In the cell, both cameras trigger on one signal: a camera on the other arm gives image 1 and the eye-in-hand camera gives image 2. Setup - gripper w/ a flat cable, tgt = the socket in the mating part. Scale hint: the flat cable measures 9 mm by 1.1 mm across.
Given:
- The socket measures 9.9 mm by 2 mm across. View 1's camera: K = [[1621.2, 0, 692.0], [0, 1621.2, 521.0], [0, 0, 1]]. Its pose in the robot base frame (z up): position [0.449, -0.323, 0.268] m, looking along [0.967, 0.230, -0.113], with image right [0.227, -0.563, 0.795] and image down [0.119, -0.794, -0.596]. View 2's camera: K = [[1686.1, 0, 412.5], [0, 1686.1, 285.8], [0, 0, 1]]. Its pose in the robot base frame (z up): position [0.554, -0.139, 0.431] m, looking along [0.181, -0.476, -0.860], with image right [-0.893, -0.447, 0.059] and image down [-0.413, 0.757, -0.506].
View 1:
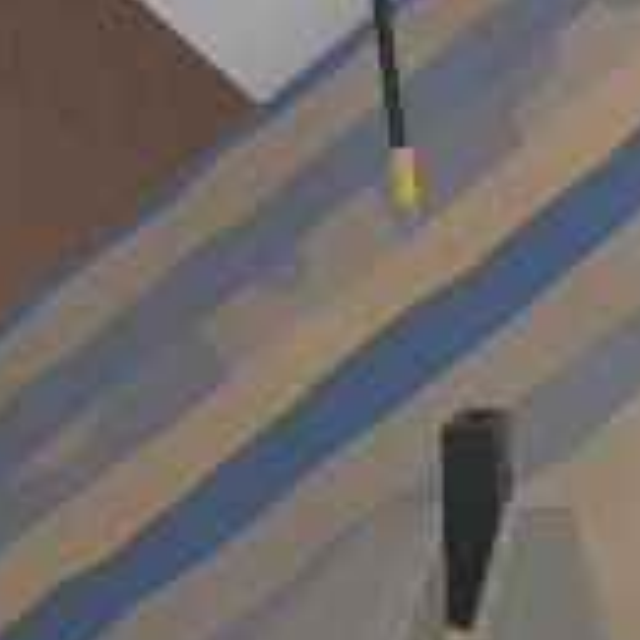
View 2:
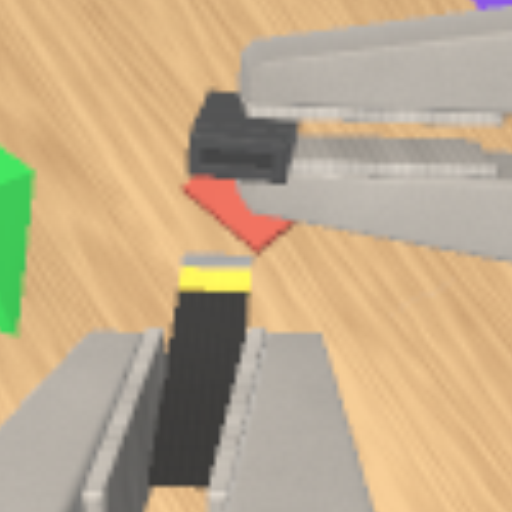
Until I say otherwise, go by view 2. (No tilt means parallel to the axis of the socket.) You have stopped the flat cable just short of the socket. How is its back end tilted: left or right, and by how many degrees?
Right, 5°
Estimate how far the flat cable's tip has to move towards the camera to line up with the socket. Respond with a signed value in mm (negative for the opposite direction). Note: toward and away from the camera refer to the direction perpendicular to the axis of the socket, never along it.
+6.7
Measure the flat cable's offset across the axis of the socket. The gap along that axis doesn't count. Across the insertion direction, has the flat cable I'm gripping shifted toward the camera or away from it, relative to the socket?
It has shifted away from the camera.
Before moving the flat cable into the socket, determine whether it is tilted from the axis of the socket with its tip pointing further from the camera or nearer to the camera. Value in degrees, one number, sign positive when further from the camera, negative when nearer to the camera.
-4
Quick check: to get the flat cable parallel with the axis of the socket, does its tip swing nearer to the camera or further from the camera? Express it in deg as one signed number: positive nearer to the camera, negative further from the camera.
-4
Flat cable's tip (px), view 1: [411, 237]
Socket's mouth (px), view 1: [476, 417]
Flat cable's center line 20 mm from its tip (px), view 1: [388, 56]
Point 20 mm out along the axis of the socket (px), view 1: [471, 245]
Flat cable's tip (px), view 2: [217, 258]
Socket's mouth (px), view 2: [237, 160]
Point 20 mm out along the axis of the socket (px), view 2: [221, 206]
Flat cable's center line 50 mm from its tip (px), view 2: [193, 467]
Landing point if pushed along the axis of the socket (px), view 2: [234, 205]
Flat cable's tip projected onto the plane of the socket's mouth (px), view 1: [417, 417]
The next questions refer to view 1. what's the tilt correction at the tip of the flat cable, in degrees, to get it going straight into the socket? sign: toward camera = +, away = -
+3°
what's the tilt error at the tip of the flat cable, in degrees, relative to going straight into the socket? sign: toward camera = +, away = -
-3°
